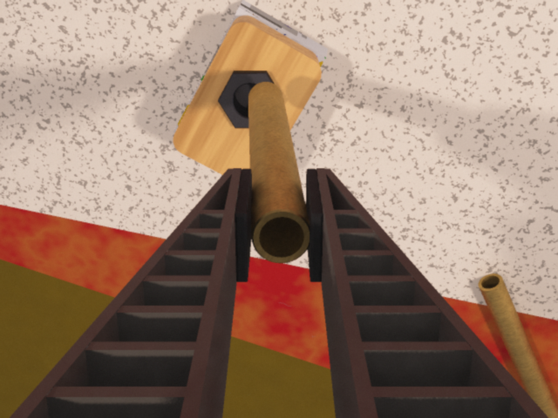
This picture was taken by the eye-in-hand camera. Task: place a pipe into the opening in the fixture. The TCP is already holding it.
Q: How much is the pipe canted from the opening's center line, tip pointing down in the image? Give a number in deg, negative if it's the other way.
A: -1.0
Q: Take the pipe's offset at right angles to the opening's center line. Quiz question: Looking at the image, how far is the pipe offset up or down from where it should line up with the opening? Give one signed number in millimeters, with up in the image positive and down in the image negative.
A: +6.4 mm
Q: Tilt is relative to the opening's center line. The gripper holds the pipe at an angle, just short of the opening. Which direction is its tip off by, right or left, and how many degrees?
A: Left, 2.6 degrees
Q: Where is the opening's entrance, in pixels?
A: (250, 101)
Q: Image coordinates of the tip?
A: (265, 99)
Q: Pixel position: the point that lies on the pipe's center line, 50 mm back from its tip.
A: (270, 141)
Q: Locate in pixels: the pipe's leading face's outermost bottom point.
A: (265, 116)
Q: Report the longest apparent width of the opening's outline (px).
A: 35 px
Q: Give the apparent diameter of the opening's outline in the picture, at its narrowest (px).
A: 34 px
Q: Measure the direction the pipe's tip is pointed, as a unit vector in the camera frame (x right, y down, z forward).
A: [-0.05, -0.39, 0.92]
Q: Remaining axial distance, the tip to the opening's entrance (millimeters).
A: Unclear when looking along the axis: probably 14 to 43 mm. A side view would help.
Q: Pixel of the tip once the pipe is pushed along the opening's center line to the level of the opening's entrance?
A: (266, 85)
